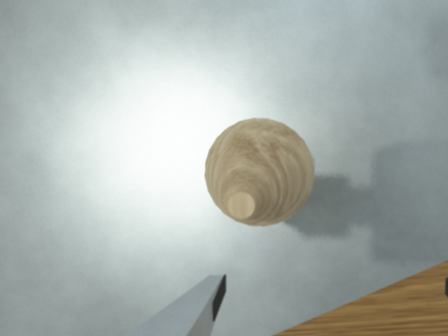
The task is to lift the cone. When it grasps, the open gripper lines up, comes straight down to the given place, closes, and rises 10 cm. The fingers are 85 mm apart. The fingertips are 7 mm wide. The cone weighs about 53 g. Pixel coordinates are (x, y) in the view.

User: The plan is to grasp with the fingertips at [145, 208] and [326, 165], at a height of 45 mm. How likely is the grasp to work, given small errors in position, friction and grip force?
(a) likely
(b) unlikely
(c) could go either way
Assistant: a
